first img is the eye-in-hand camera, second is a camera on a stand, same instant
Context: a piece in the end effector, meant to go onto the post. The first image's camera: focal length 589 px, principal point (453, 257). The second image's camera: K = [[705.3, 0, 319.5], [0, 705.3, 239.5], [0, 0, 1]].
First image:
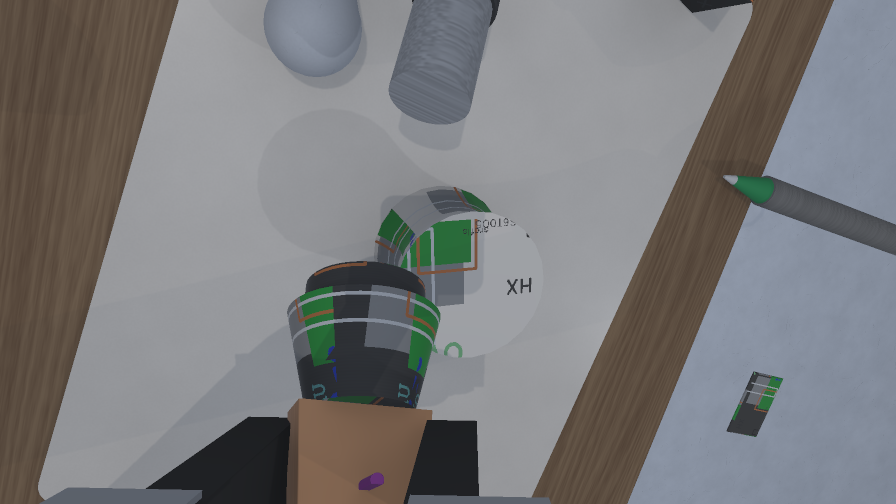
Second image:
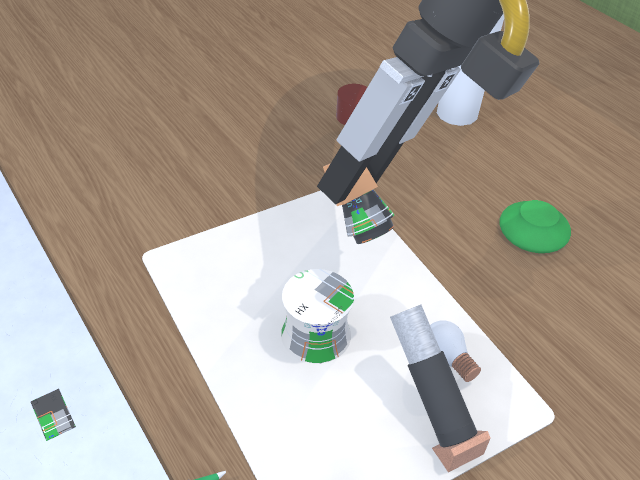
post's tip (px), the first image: (429, 99)
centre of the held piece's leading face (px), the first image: (366, 288)
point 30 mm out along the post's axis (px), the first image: (407, 184)
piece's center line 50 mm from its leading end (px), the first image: (357, 483)
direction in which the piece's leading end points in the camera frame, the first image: [-0.03, -0.87, 0.49]
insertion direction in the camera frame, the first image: [0.20, -0.91, 0.36]
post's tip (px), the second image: (405, 310)
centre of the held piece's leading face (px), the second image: (375, 235)
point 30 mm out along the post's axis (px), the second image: (390, 274)
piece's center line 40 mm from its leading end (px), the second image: (353, 188)
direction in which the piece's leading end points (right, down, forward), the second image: [0.43, 0.90, 0.12]
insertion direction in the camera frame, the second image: [0.37, 0.92, -0.13]
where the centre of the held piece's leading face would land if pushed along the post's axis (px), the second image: (406, 310)
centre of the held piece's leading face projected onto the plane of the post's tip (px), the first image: (416, 101)
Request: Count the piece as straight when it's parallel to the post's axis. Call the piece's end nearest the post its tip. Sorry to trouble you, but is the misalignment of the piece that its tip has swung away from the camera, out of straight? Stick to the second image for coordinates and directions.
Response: Yes
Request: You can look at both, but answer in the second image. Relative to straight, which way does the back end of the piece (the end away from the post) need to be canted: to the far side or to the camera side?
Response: Far side
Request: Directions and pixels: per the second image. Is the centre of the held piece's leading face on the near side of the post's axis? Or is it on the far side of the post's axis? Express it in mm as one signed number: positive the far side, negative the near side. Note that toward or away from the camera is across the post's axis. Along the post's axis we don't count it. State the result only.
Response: 4.7
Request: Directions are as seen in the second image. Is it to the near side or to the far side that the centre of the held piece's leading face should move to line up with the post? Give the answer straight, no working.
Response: near side
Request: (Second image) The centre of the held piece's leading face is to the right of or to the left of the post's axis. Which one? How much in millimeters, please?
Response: right, 0.9 mm
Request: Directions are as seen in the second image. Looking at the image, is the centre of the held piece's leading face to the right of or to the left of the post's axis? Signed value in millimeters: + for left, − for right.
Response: -0.9
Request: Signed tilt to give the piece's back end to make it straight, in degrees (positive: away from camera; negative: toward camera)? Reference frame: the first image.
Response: +10°
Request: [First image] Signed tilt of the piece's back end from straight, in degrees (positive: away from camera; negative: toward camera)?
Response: -10°
